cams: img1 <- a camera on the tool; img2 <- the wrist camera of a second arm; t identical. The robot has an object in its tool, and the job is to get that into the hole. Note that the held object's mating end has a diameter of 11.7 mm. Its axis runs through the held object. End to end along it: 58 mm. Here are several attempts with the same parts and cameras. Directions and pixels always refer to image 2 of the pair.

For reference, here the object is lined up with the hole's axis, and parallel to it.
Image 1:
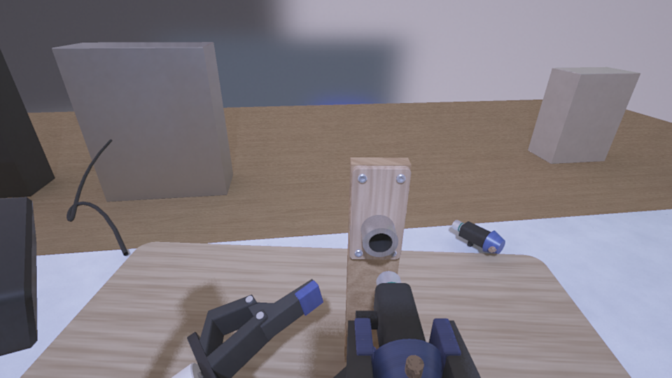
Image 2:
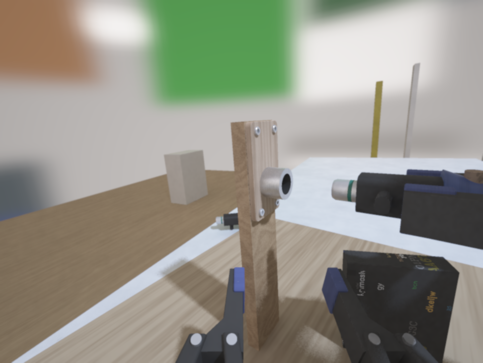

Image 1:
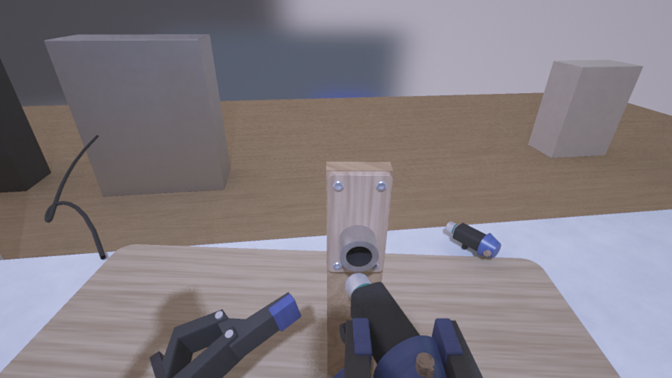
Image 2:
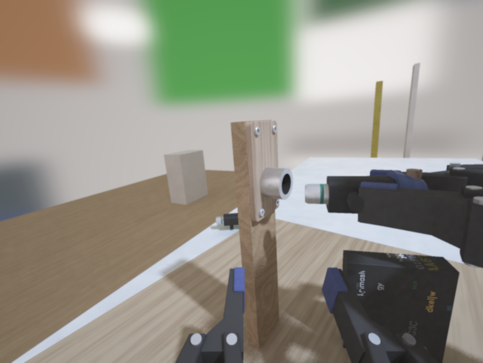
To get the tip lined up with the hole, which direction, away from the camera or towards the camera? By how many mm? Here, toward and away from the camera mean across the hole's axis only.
Away, 1.4 mm
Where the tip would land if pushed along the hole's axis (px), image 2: [284, 191]
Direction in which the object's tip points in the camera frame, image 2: [-0.97, 0.00, 0.26]
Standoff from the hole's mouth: 13.1 mm

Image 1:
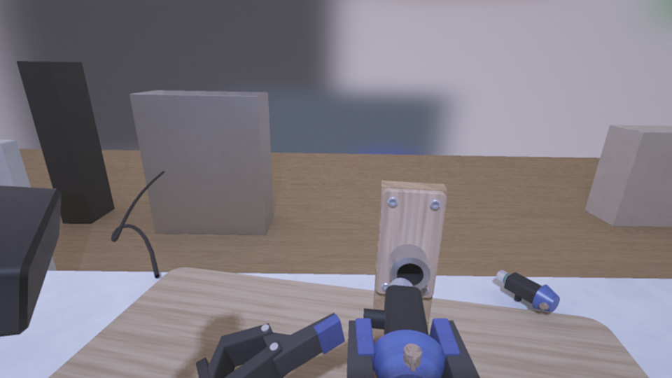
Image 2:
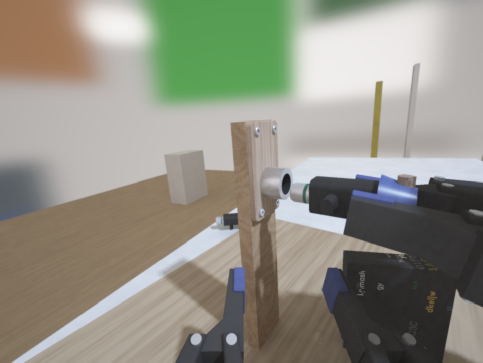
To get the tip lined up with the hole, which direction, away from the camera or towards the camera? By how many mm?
Away, 3.7 mm
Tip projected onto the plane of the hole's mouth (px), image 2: [283, 190]
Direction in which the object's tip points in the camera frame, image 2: [-0.80, -0.09, 0.59]
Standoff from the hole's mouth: 6.7 mm
